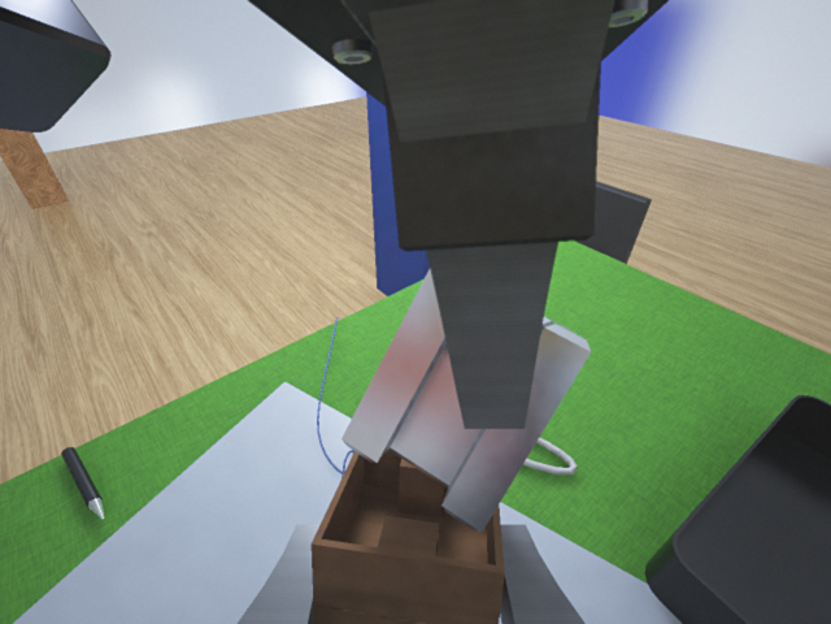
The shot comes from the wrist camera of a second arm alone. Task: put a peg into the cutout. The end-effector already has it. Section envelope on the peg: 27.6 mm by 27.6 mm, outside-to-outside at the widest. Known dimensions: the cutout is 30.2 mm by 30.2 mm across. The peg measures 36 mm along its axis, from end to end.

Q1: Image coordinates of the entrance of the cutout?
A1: [417, 491]

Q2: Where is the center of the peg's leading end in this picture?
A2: [423, 458]

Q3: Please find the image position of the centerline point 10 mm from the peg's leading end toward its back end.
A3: [447, 416]

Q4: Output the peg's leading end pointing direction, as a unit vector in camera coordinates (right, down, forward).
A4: [-0.46, 0.88, 0.15]

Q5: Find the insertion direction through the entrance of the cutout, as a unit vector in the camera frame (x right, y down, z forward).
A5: [-0.03, 0.96, 0.27]

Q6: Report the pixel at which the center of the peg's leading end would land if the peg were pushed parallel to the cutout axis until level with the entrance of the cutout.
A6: [422, 492]

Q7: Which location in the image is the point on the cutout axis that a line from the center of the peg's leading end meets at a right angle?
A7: [419, 458]

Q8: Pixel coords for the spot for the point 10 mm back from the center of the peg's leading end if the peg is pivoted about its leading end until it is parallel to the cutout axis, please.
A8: [425, 413]

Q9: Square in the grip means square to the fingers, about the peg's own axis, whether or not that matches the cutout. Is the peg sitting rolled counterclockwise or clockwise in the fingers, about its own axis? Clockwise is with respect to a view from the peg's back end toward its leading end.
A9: Clockwise

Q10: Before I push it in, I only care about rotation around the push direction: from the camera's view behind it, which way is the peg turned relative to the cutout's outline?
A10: Clockwise

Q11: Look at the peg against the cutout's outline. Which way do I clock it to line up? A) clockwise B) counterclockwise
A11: B

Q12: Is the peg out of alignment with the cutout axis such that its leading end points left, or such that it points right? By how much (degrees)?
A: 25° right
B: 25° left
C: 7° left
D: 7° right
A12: B

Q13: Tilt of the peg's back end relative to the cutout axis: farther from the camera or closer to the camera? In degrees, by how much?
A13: Farther, 7°

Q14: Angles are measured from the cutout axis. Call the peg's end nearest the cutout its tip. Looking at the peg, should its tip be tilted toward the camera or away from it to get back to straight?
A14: away
